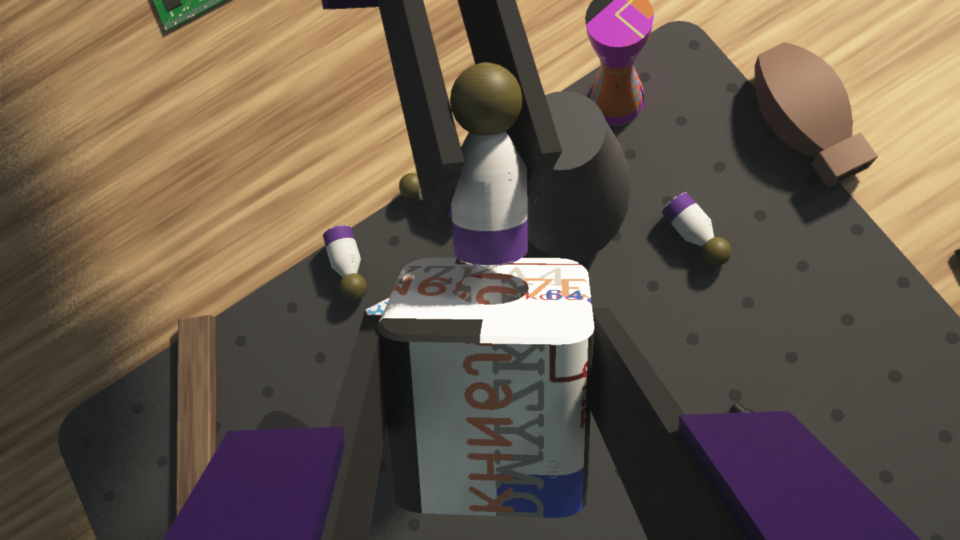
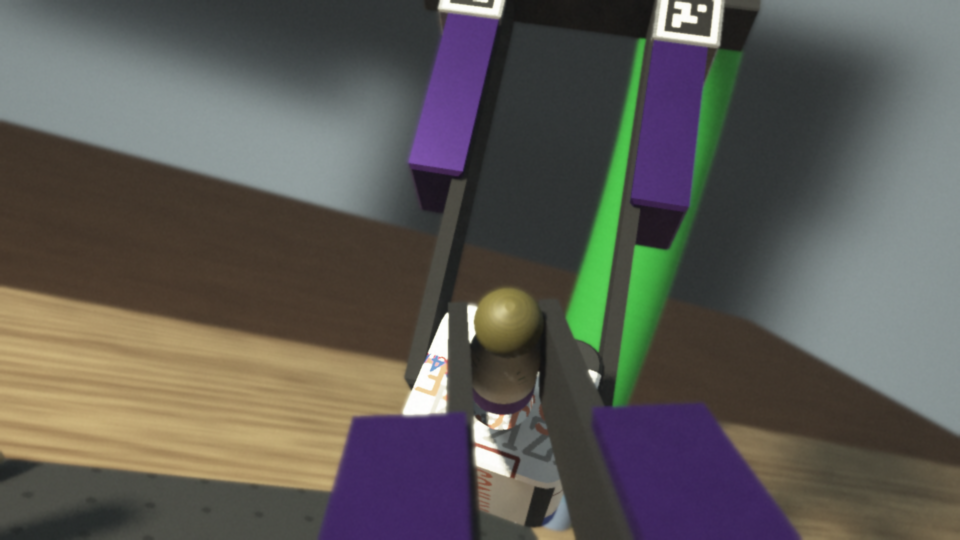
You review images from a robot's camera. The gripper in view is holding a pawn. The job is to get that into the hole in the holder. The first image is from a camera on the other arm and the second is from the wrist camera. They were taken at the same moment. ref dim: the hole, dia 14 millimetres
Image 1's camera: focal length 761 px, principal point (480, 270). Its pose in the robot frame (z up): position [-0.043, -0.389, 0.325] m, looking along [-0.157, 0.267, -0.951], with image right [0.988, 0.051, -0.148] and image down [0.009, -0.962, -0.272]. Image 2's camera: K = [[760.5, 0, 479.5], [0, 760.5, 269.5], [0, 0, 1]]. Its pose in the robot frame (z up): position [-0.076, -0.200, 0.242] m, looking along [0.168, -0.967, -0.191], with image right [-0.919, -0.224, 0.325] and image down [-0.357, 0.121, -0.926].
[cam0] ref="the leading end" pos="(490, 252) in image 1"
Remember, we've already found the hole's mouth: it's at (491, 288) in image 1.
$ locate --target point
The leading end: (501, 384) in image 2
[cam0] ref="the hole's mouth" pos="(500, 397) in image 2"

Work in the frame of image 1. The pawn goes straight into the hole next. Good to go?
Yes. It's lined up and straight, so push it straight in.

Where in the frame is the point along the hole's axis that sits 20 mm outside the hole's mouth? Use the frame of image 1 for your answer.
(489, 186)

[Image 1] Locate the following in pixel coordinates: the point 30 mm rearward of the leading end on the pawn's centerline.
(485, 88)

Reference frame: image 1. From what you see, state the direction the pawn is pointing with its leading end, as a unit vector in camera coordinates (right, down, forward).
[0.03, 0.91, 0.41]

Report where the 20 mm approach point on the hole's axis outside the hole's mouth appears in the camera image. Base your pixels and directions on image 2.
(503, 359)

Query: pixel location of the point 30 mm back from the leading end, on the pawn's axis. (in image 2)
(508, 317)

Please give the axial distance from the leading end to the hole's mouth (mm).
7.2 mm

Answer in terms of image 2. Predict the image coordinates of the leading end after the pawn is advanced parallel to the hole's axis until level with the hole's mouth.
(500, 397)

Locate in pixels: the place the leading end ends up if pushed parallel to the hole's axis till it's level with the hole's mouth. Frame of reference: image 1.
(491, 288)
